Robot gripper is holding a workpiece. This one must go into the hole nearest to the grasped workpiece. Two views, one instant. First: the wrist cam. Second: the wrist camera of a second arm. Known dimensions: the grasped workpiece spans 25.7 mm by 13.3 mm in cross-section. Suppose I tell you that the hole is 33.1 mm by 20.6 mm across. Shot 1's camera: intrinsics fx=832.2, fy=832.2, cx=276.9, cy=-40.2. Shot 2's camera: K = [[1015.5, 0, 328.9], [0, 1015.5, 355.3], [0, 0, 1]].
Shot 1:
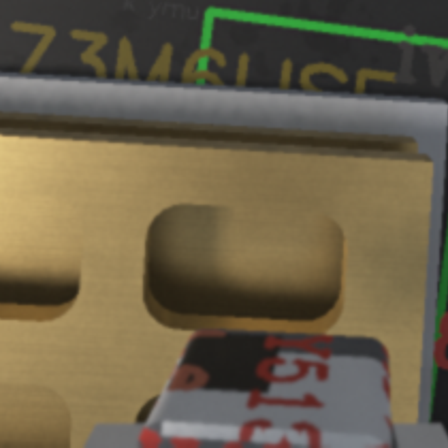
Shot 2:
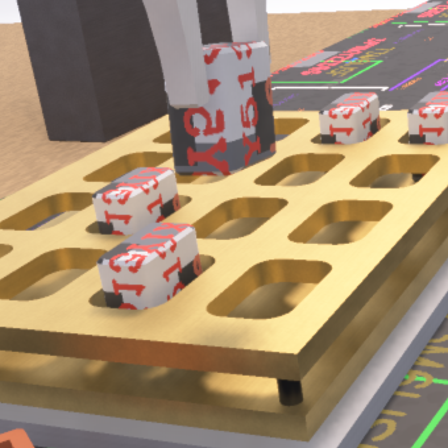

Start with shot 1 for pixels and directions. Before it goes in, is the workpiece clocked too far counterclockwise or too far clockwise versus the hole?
counterclockwise

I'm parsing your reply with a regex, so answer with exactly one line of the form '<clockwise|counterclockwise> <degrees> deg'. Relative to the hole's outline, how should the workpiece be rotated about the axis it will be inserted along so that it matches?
clockwise 4 deg

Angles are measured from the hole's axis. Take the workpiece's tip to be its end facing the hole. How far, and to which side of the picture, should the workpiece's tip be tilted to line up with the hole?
7° to the left

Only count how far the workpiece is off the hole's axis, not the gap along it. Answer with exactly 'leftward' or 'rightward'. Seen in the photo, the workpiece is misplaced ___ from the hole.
rightward

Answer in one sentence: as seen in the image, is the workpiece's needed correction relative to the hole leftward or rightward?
Its needed correction is leftward.

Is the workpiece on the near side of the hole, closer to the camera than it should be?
No

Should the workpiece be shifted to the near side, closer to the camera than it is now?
Yes

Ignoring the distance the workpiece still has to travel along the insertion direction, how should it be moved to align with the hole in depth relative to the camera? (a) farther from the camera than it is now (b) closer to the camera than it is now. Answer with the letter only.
b
